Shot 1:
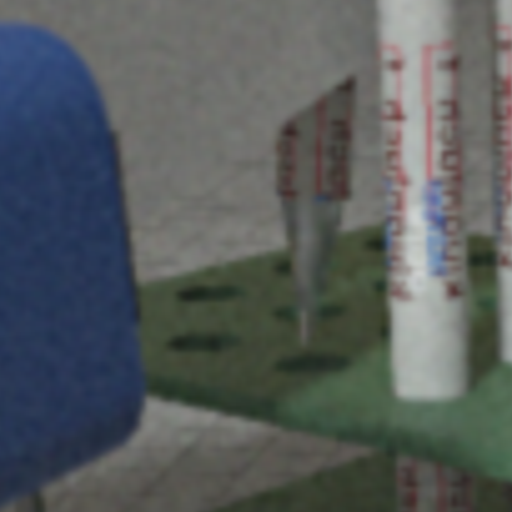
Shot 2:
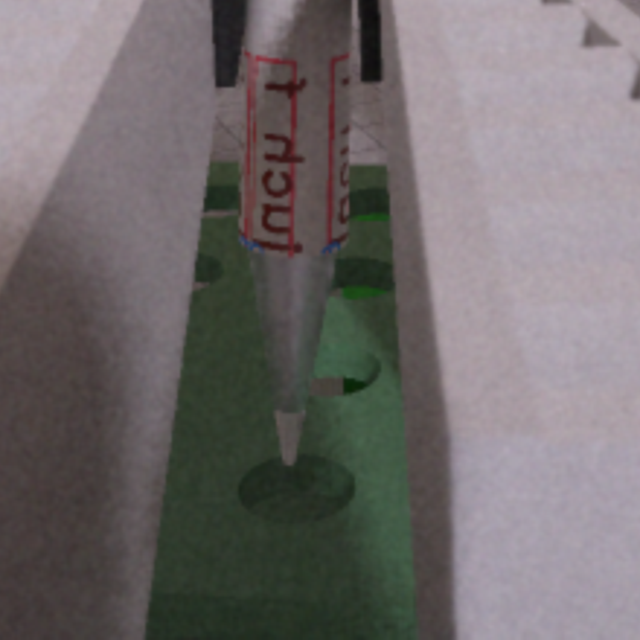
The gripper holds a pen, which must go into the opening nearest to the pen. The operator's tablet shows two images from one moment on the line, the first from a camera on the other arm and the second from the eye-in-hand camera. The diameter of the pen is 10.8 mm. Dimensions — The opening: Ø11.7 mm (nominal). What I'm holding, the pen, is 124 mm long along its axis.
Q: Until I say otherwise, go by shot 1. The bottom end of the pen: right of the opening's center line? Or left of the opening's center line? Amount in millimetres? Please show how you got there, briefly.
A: Bottom at (307, 345), opening at (313, 364)
Gap along the axis ≈ 2.8 mm
Pushed straight in, it lands at (308, 364)
Its miss has a component of 5.7 px left
Scale that way ≈ 6.89 px/mm
Offset = 5.7 / 6.89 = 0.8 mm
Answer: Left, 0.8 mm
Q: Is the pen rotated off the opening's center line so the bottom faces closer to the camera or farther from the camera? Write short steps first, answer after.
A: If it were straight, the pen would be seen about 76° from end-on
It's seen about 78° from end-on
Its rear end leans 78 - 76 = 2° farther from the camera, so its bottom points closer to the camera
Answer: Closer
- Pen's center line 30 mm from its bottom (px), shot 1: (316, 135)
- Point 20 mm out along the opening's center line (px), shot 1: (306, 227)
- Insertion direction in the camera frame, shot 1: [0.03, 0.92, 0.38]
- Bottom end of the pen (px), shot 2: (288, 462)
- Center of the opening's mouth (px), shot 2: (297, 487)
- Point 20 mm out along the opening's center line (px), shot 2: (289, 286)
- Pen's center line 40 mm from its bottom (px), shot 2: (297, 47)
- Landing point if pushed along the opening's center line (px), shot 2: (289, 490)
